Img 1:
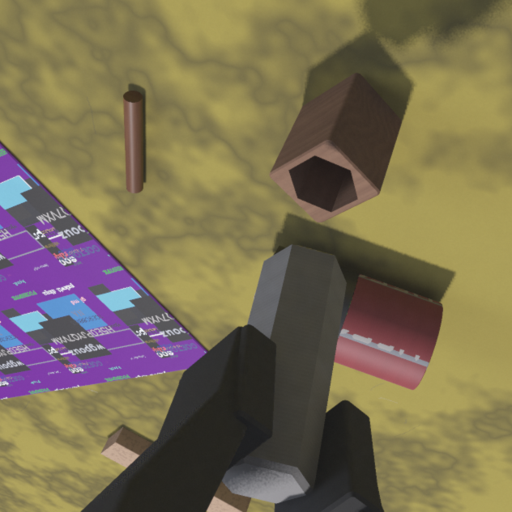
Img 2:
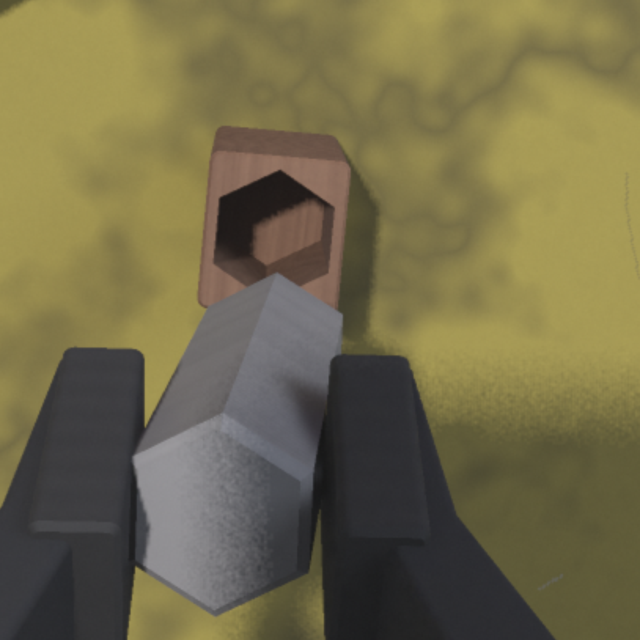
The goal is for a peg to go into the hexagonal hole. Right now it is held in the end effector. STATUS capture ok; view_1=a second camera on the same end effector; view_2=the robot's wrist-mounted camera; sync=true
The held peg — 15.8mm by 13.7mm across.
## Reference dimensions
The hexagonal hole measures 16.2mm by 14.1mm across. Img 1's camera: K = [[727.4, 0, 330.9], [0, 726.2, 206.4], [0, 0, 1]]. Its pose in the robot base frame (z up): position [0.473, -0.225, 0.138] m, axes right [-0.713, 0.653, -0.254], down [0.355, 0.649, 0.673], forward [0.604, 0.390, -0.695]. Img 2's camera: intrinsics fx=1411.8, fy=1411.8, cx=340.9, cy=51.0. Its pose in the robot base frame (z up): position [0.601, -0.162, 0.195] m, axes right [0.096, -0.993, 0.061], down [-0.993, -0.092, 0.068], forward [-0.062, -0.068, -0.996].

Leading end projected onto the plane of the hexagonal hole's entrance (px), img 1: (342, 173)
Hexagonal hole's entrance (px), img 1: (323, 184)
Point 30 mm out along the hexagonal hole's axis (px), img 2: (278, 294)
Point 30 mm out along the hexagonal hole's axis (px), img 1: (281, 289)
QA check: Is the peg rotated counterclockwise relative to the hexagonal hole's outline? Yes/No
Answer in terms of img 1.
Yes
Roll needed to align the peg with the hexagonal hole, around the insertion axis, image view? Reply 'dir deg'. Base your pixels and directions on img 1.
cw 3
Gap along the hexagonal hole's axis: 27.4 mm
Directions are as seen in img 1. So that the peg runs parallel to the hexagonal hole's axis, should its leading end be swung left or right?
Right
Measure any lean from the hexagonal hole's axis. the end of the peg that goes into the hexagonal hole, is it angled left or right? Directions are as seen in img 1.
left
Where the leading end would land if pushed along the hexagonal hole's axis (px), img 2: (271, 283)
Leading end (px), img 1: (306, 268)
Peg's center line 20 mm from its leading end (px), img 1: (286, 362)
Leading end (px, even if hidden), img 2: (274, 345)
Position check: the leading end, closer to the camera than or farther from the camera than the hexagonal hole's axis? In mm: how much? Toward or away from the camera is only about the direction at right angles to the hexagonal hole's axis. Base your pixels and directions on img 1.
5.1 mm closer
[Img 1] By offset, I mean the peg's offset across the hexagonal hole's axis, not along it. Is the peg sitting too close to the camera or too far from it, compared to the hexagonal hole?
Too close
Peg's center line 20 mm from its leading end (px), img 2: (251, 417)
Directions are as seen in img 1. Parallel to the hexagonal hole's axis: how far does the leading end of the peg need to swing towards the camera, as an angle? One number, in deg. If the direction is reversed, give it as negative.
-1
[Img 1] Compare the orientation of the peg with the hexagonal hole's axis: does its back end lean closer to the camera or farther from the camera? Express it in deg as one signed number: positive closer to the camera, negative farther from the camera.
-1
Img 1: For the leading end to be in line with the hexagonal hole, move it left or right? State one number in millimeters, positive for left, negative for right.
2.9
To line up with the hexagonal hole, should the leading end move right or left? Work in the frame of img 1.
Left
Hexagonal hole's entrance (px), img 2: (274, 235)
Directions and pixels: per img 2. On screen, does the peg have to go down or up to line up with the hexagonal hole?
Up
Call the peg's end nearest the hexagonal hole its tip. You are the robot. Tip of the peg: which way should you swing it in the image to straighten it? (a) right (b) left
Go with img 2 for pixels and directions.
b
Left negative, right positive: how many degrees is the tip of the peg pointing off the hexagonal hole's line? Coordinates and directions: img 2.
7°
